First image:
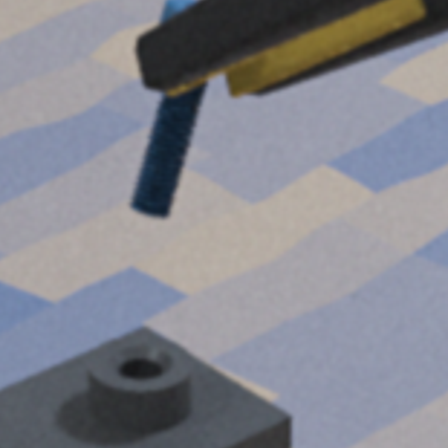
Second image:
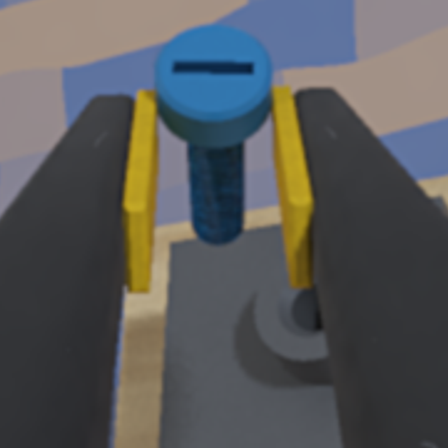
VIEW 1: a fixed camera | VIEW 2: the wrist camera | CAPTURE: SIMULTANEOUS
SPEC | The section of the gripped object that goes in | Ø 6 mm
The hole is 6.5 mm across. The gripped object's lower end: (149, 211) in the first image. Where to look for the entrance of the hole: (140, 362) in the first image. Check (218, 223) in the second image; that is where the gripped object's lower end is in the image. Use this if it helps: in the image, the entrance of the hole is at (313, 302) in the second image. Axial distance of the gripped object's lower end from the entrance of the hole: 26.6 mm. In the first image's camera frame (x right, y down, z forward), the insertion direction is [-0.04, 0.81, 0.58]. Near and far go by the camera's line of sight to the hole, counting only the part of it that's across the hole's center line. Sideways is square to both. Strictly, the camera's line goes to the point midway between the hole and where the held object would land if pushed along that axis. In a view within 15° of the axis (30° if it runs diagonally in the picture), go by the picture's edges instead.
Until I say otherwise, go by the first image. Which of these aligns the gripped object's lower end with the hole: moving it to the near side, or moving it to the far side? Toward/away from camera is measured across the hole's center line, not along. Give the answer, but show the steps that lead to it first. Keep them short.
The first image: tip at (149, 211), hole at (140, 362)
The second image: tip at (218, 223), hole at (313, 302)
Let g be the gap along the axis, d the offset away from the first image's camera, and s the offset to the right in the first image
s ≈ 1.1 mm
In the first image it looks 20.5 mm out along the axis: 0.85 g + 0.53 d = 20.5
In the second image it looks -3.3 mm across the axis (right is positive): 0.95 d + 0.3 s = -3.3
Solving: g = 26.5 mm, d = -3.8 mm
Answer: Far side
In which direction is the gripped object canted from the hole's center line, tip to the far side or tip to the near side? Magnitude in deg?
Near side, 14 degrees
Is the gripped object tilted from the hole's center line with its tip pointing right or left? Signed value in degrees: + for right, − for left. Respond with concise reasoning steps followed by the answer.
Tip at (149, 211)
10 mm back along its center line: (169, 142)
If it were straight, that would be at (149, 145)
The difference has a component of 19.5 px right
At about 7.45 px/mm, that's 19.5 / 7.45 = 2.6 mm
Its top leans asin(2.6 / 10) = 15° that way, so its tip points left
Answer: -15
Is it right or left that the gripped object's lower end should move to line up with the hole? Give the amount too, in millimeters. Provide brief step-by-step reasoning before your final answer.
Tip at (149, 211), hole at (140, 362)
Gap along the axis ≈ 26.6 mm
Pushed straight in, it lands at (147, 377)
Its miss has a component of 7.4 px right
Scale that way ≈ 7.04 px/mm
Offset = 7.4 / 7.04 = 1.1 mm
Answer: Left, 1.1 mm
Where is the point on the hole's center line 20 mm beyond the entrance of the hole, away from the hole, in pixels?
(141, 240)
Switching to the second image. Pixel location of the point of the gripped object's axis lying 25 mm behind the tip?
(214, 90)
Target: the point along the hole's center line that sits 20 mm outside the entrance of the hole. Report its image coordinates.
(255, 221)
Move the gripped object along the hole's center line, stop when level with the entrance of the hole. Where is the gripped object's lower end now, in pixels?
(299, 331)
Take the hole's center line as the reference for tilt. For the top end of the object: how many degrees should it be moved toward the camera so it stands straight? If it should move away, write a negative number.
-11°
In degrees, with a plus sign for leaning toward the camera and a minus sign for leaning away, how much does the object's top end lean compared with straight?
+11°
